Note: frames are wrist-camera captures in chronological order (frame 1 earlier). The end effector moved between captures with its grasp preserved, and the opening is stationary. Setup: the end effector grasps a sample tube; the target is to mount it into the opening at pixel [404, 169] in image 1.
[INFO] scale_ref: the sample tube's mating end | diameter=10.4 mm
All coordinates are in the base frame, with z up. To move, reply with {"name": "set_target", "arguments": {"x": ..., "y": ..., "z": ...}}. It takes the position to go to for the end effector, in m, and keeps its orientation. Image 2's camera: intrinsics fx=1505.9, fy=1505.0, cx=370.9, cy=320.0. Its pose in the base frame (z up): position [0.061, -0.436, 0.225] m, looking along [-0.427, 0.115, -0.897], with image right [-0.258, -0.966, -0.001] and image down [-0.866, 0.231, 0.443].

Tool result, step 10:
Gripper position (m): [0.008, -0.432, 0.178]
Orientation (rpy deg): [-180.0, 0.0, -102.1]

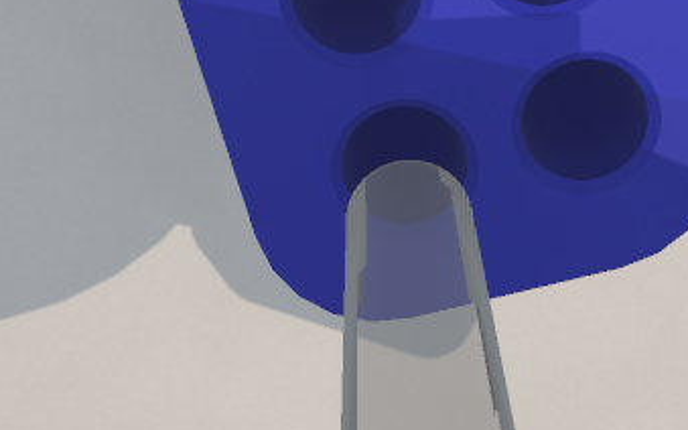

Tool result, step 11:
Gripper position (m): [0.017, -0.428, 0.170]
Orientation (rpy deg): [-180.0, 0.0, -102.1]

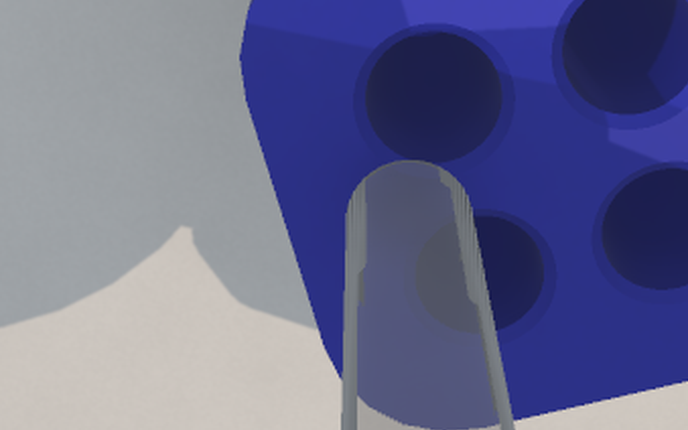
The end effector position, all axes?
[0.017, -0.428, 0.170]
